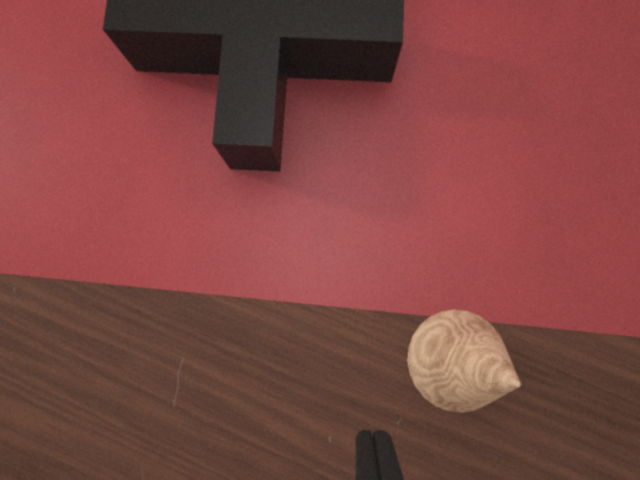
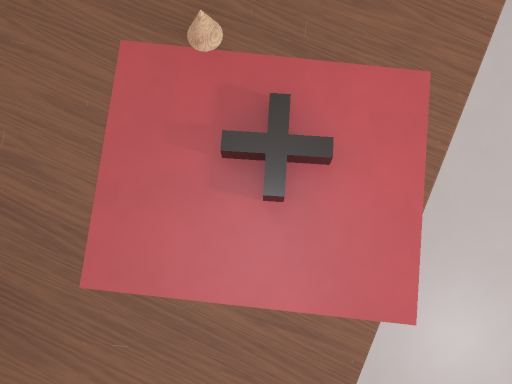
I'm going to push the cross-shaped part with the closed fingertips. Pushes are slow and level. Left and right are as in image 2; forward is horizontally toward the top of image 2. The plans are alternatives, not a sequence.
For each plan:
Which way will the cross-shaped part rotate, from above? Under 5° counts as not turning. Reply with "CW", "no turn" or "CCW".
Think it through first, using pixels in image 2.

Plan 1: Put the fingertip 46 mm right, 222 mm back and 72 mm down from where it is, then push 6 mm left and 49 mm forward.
Center of mass: (276, 147)
Path: (286, 224) to (279, 177)
Looking along the push, its line passes 1 mm left of the center of mass.
That leaves almost no lever to turn it.
Answer: no turn

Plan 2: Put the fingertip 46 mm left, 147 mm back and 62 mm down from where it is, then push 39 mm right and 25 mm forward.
Center of mass: (276, 147)
Path: (198, 152) to (235, 129)
Looking along the push, its line passes 40 mm left of the center of mass.
Pushing on the left turns it clockwise.
Answer: CW

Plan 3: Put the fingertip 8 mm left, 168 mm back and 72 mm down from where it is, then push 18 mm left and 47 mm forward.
Center of mass: (276, 147)
Path: (234, 174) to (218, 131)
Looking along the push, its line passes 51 mm left of the center of mass.
Pushing on the left turns it clockwise.
Answer: CW

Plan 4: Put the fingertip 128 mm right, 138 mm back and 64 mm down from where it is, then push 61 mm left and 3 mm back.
Center of mass: (276, 147)
Path: (363, 144) to (306, 146)
The line of the push goes through the center of mass.
That leaves almost no lever to turn it.
Answer: no turn

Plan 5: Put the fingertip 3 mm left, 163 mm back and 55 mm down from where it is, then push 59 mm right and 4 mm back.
Center of mass: (276, 147)
Path: (238, 164) to (296, 168)
Looking along the push, its line passes 23 mm right of the center of mass.
Pushing on the right turns it counterclockwise.
Answer: CCW

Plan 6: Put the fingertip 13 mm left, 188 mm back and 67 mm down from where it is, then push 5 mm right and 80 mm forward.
Center of mass: (276, 147)
Path: (229, 191) to (234, 118)
Looking along the push, its line passes 47 mm left of the center of mass.
Pushing on the left turns it clockwise.
Answer: CW

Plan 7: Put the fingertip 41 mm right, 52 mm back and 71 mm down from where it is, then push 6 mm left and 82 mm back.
Center of mass: (276, 147)
Path: (280, 70) to (276, 142)
Looking along the push, its line passes 1 mm right of the center of mass.
That leaves almost no lever to turn it.
Answer: no turn

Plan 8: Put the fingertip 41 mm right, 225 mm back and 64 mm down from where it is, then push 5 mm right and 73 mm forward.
Center of mass: (276, 147)
Path: (281, 225) to (285, 156)
Looking along the push, its line passes 10 mm right of the center of mass.
Pushing on the right turns it counterclockwise.
Answer: CCW
